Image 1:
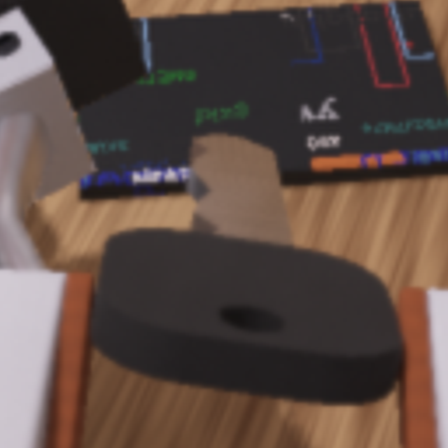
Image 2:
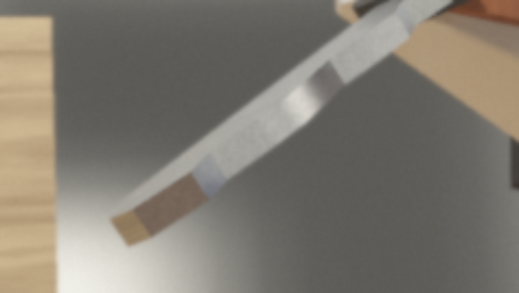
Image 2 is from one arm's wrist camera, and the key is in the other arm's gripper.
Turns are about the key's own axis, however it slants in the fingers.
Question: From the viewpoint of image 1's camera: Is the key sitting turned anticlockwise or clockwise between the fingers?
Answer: Clockwise
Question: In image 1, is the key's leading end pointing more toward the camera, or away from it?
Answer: Away
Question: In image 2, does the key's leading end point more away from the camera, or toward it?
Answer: Toward
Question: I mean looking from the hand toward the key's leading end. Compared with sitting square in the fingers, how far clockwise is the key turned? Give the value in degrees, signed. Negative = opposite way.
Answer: 7
